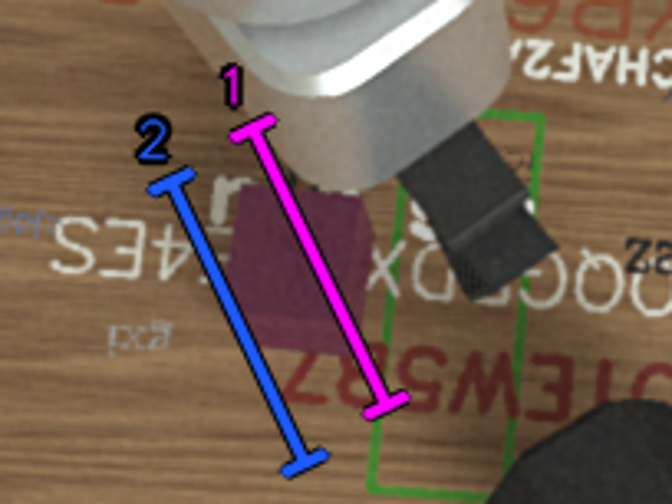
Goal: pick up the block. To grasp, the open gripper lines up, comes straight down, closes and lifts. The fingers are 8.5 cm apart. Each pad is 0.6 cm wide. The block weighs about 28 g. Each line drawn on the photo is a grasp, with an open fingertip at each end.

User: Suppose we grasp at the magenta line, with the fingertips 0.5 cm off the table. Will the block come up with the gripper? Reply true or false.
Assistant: true
